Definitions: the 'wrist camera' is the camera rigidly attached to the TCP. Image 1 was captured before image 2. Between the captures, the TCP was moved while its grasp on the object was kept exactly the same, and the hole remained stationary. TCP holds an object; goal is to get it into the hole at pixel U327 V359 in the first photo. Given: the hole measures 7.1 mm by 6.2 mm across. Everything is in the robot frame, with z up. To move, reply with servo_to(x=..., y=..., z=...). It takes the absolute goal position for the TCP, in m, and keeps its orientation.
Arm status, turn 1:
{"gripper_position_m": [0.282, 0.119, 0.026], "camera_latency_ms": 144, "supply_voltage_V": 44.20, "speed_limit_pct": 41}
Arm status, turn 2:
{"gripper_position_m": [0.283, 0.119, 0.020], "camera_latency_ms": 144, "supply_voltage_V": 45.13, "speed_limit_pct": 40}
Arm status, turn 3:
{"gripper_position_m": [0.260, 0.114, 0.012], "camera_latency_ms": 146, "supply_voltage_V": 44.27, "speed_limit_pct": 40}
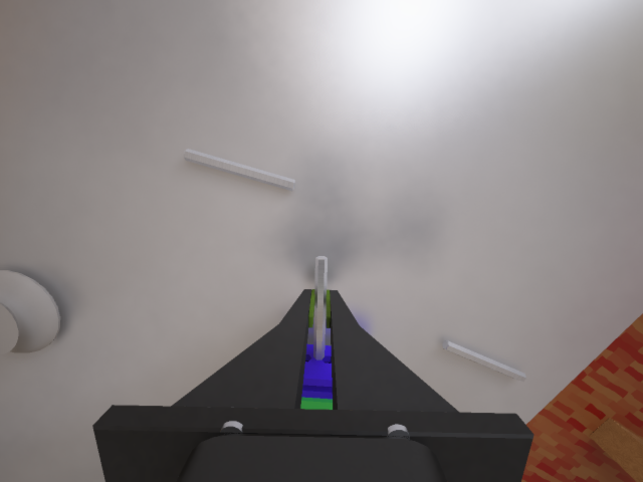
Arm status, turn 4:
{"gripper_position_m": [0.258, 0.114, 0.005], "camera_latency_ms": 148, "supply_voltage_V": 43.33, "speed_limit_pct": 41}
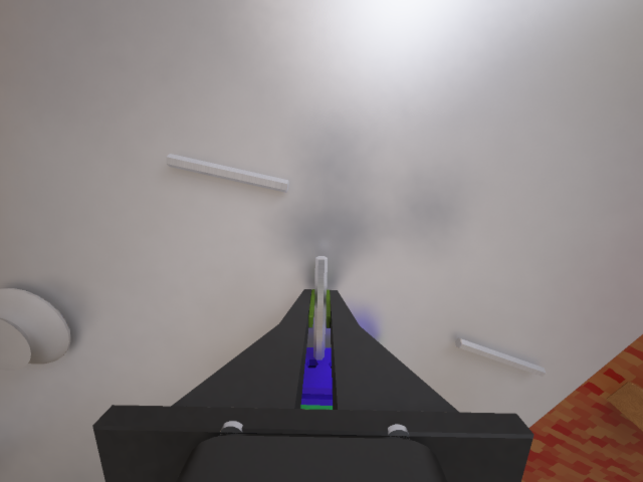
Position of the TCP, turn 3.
[0.260, 0.114, 0.012]
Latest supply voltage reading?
43.33 V
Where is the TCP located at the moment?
[0.258, 0.114, 0.005]
